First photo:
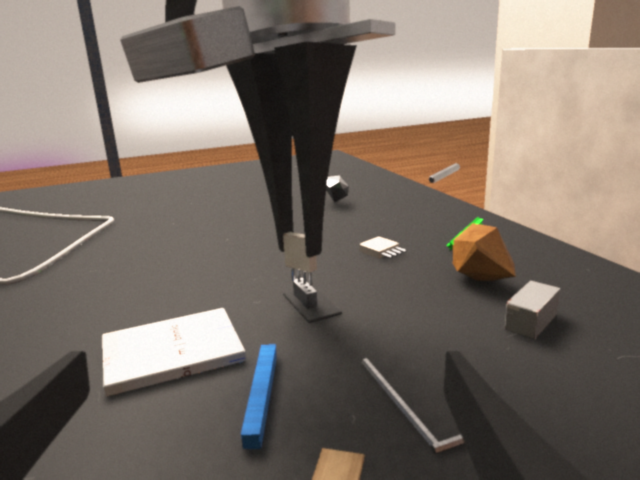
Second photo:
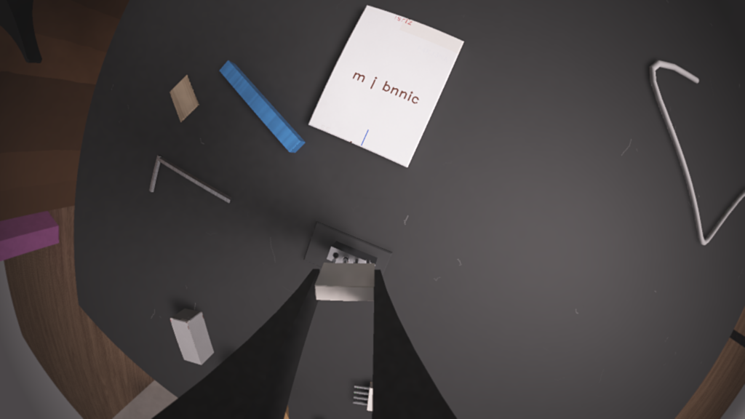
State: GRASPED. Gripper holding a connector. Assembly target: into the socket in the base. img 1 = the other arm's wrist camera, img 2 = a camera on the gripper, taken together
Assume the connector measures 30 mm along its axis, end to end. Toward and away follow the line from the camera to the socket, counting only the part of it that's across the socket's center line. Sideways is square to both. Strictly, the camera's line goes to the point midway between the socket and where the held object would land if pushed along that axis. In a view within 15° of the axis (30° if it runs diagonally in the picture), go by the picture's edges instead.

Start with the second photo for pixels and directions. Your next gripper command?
Swing the connector's rear end 7 deg left, pivoting on its tip. Twist it 21 deg clockwise, as seen from its rear end. Move the connector 0.1 cm to the far side. Then push it straight in.
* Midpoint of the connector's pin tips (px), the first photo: (302, 283)
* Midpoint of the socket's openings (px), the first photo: (304, 285)
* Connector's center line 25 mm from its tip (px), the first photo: (299, 243)
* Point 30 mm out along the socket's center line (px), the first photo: (301, 239)
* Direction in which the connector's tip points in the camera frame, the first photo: [0.05, 0.97, 0.24]
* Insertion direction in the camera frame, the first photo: [0.04, 0.93, 0.36]
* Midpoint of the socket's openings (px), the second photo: (350, 261)
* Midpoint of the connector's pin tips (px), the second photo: (351, 260)
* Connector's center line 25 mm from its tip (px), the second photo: (345, 287)
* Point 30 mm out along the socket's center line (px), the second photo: (335, 288)
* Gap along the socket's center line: 0.2 cm
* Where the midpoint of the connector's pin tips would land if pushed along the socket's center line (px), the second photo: (351, 259)
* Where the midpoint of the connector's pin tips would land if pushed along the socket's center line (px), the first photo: (302, 286)
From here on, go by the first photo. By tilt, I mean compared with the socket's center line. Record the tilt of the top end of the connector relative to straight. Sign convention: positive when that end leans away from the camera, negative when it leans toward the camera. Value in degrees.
7°
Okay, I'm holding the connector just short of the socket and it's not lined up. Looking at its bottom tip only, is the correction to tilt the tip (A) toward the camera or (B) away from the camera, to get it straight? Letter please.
B
